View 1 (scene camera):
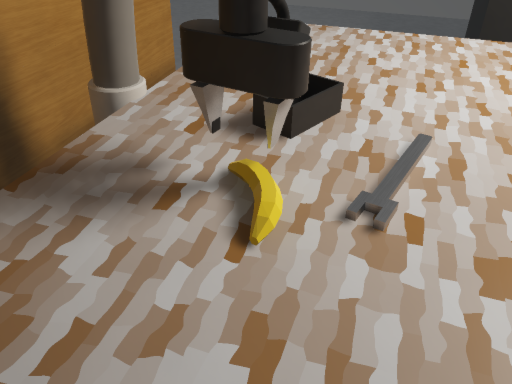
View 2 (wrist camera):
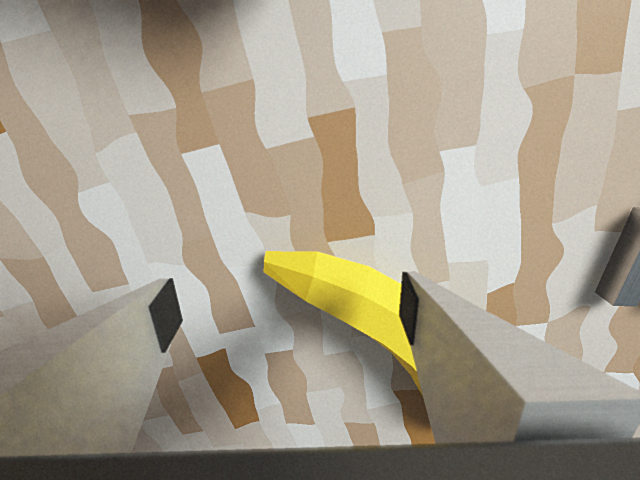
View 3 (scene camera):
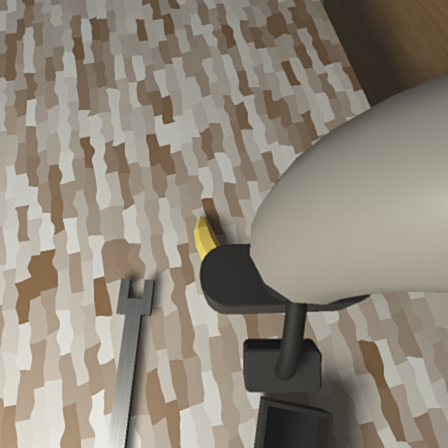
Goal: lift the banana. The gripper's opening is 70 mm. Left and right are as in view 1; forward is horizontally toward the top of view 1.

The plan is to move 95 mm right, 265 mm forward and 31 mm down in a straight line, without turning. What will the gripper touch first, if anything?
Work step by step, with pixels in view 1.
Path of the gripper's tip: (243, 138) to (304, 83)
Height above the table: 41 mm to 11 mm
After 111 mm, a finger hits the tray at (299, 104).
Answer: The tray
